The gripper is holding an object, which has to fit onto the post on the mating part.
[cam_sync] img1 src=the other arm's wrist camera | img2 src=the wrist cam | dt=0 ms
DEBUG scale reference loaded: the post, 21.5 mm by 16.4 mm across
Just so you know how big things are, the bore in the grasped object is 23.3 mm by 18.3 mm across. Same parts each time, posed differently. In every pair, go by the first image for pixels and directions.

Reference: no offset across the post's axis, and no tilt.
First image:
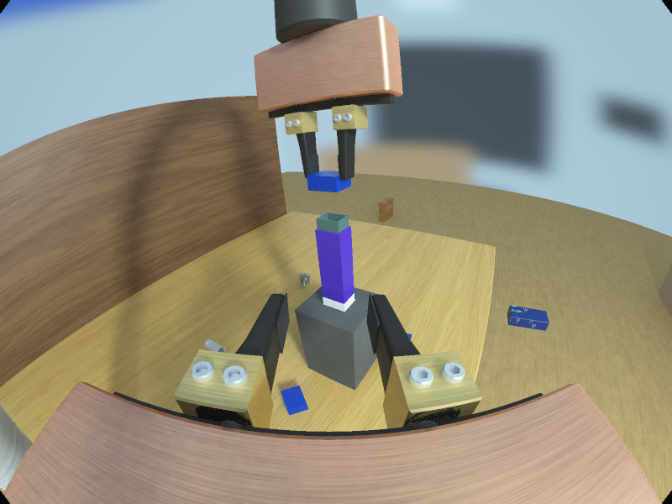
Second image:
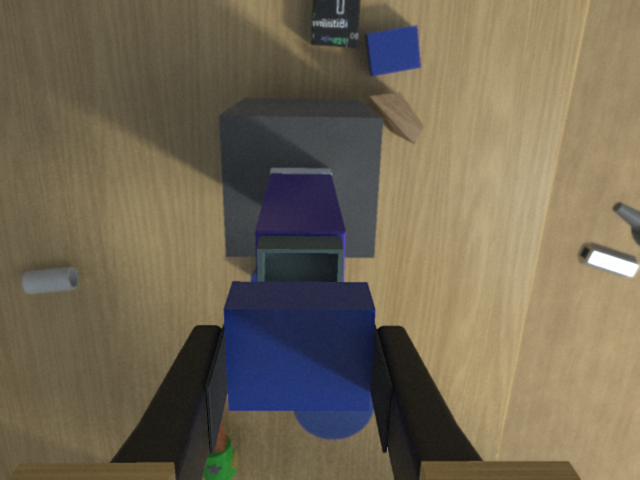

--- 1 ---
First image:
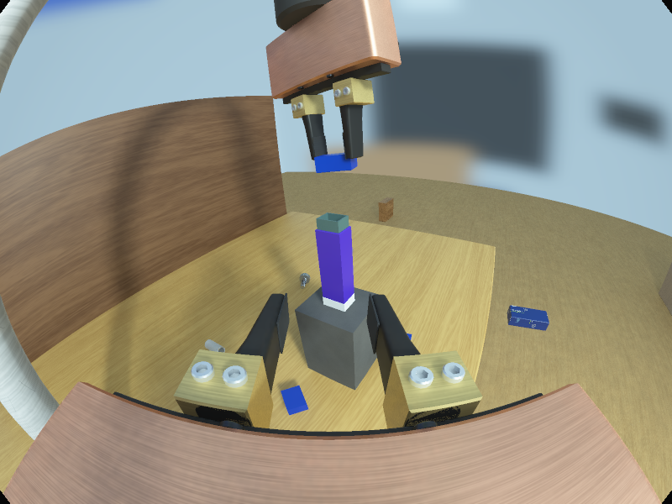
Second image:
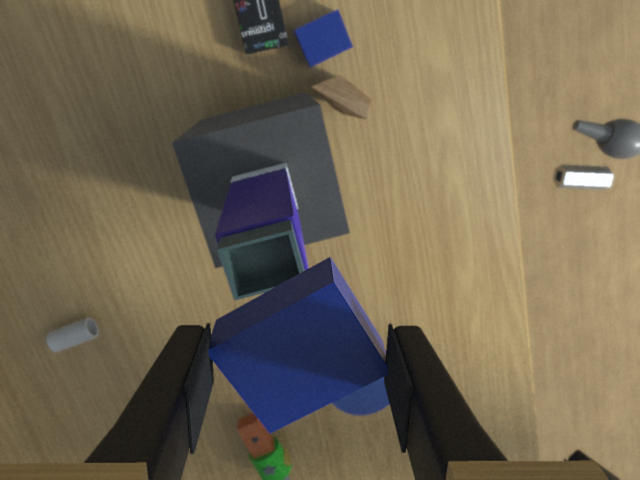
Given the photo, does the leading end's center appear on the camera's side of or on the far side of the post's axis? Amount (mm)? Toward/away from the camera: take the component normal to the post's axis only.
4.7 mm to the camera's side
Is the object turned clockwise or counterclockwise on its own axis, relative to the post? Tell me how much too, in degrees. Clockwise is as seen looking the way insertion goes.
16.7° counterclockwise
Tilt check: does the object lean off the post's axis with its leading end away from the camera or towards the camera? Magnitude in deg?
2.2° towards
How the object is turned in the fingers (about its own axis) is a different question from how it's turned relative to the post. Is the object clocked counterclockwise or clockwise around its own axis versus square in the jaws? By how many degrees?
31.5° counterclockwise
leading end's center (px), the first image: (337, 169)
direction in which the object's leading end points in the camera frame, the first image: [0.12, 0.90, 0.42]

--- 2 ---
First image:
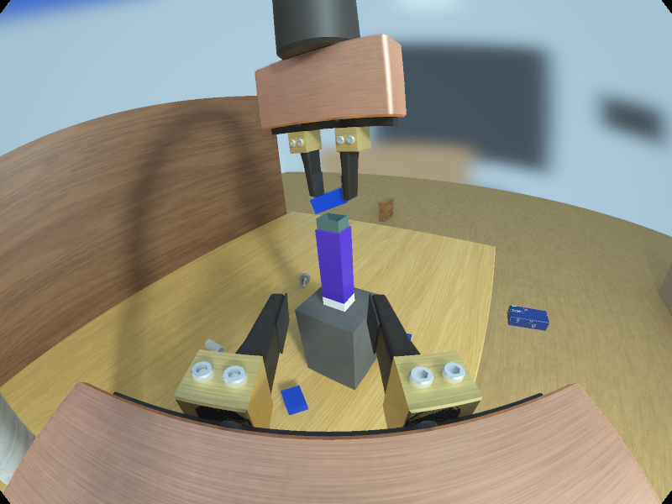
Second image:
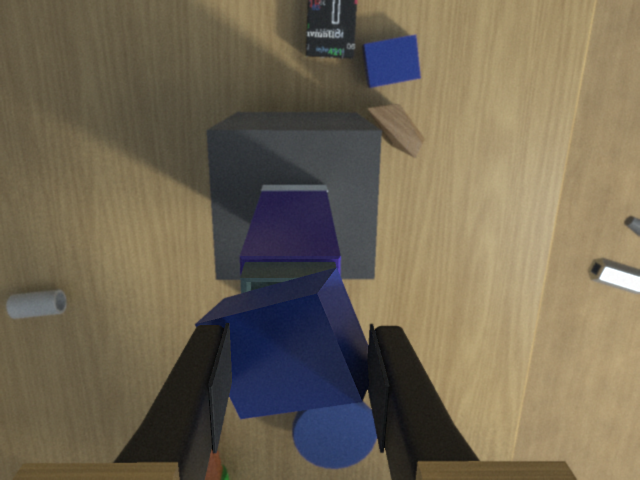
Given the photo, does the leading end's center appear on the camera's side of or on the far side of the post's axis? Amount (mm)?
0.6 mm to the camera's side
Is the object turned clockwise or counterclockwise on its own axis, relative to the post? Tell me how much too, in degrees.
23.2° counterclockwise
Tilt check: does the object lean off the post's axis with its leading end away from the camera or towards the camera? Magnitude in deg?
10.2° towards
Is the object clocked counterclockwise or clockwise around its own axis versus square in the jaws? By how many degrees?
24.2° counterclockwise
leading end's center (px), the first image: (333, 205)
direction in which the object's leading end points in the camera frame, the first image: [0.37, 0.88, 0.28]

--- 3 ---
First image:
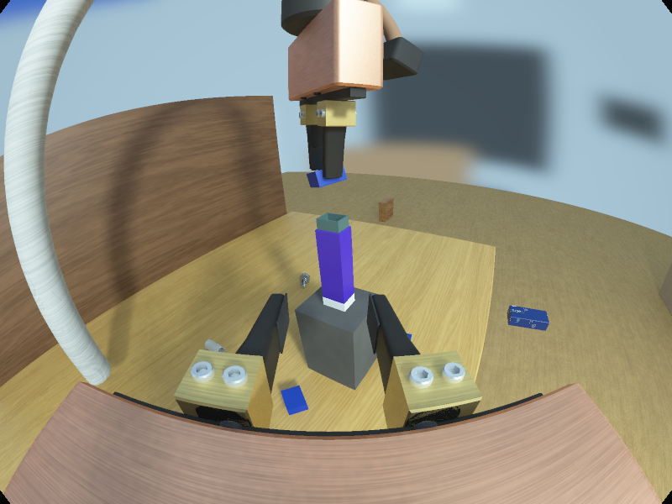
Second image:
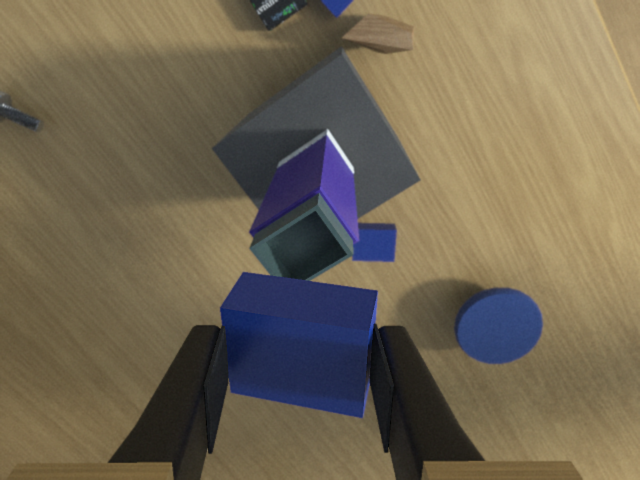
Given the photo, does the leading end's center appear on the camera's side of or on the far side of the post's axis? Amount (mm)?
4.5 mm to the camera's side
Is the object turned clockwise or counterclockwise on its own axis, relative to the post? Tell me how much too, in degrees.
35.6° clockwise
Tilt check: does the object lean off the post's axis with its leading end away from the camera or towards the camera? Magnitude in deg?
7.7° towards
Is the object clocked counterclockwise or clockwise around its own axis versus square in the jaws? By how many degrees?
1.5° counterclockwise
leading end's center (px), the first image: (327, 183)
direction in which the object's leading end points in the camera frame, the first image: [0.27, 0.91, 0.33]
